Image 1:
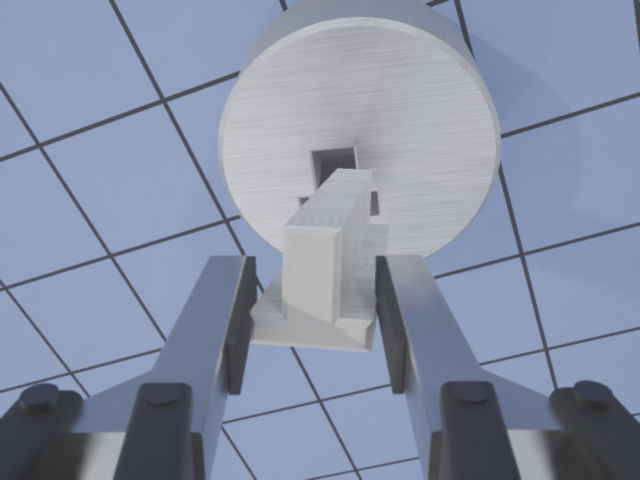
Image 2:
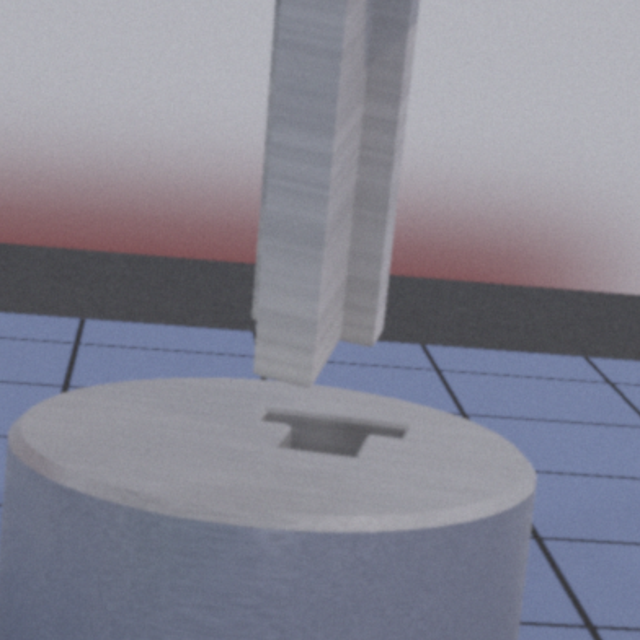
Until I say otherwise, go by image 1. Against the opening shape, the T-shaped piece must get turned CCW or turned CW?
CCW
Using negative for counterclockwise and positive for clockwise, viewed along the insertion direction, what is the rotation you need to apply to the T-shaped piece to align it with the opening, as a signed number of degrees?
-6.9°
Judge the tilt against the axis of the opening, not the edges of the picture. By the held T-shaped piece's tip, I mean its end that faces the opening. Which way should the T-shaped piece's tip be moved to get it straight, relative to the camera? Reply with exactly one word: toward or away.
toward
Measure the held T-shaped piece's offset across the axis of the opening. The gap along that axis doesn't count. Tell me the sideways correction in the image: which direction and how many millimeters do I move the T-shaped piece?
Left, 5.4 mm
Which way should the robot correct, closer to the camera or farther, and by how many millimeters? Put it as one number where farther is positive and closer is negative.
+1.1 mm
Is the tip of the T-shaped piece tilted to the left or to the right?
The tip is tilted to the right.
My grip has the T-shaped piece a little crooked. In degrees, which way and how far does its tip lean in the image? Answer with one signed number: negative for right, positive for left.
-5.3°
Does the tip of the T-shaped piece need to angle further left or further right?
Further left
